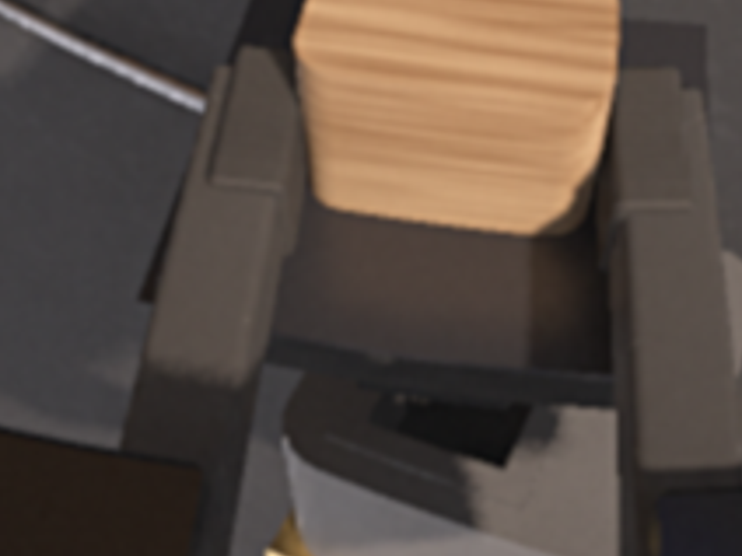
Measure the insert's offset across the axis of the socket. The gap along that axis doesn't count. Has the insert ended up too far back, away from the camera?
Yes

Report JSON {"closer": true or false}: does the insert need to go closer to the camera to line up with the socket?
{"closer": true}

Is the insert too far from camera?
Yes

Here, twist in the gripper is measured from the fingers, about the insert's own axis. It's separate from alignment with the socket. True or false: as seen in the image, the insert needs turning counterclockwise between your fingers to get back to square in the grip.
True

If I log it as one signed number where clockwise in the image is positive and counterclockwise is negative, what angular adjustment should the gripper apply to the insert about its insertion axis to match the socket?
13.9°

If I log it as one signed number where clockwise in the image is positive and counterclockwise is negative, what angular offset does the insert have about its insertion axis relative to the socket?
-13.9°

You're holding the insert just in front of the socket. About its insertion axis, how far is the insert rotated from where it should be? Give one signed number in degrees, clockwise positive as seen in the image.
-13.9°

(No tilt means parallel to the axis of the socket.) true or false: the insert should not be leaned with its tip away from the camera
true

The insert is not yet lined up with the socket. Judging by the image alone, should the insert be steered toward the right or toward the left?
Toward the right
